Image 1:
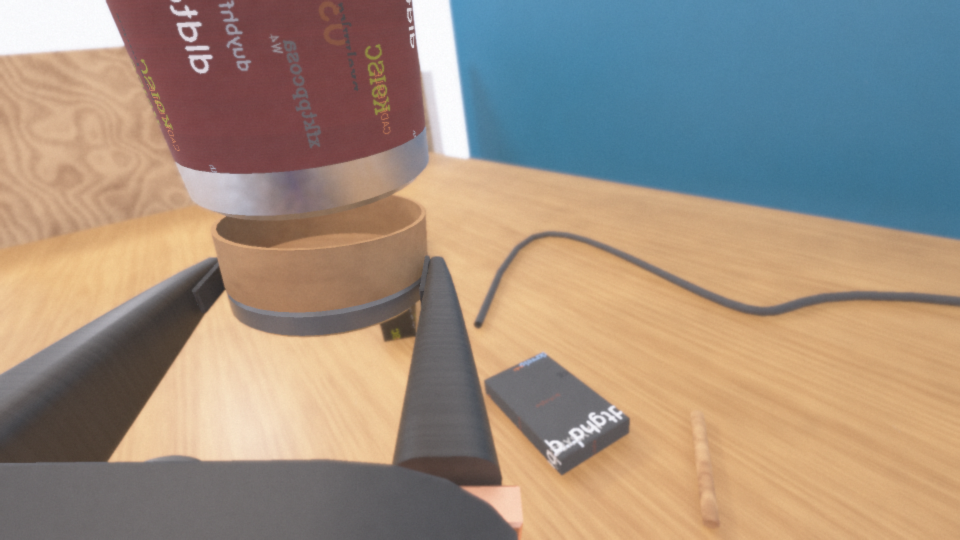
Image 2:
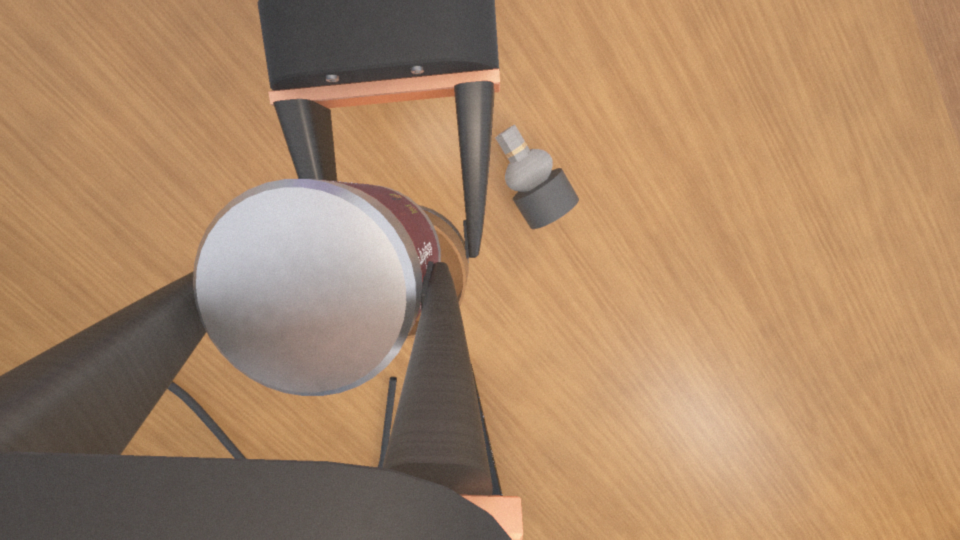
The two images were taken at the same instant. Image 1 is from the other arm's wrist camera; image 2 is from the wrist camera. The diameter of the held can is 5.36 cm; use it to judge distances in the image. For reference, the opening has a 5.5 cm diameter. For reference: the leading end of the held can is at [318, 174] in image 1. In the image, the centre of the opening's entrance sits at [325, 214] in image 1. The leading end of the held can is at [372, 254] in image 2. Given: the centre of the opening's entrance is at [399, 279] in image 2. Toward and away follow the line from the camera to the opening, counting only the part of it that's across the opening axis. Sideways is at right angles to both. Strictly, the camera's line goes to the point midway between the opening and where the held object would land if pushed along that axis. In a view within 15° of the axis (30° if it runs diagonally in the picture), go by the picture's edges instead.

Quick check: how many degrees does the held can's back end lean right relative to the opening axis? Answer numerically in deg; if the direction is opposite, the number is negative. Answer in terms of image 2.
+2

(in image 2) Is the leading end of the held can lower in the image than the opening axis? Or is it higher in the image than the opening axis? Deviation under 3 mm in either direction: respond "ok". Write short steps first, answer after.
Leading end at [372, 254], opening at [399, 279]
Gap along the axis ≈ 14.6 mm
Pushed straight in, it lands at [382, 244]
Its miss has a component of 34.5 px up in the image
Scale that way ≈ 2.23 px/mm
Offset = 34.5 / 2.23 = 15.5 mm
Answer: Higher

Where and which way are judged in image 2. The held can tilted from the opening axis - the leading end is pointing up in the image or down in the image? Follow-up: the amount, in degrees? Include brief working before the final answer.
Leading end at [372, 254]
50 mm back along its center line: [327, 279]
If it were straight, that would be at [323, 307]
The difference has a component of 26.9 px up in the image
At about 3.36 px/mm, that's 26.9 / 3.36 = 8.0 mm
Its back end leans asin(8.0 / 50) = 9° that way, so its leading end points down in the image
Answer: Down, 9°
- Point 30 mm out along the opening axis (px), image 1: [309, 102]
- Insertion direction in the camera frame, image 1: [0.00, 0.92, 0.40]
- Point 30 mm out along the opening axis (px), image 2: [382, 307]
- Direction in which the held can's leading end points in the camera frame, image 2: [0.00, -0.17, 0.99]
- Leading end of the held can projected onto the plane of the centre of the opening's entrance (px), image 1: [326, 232]
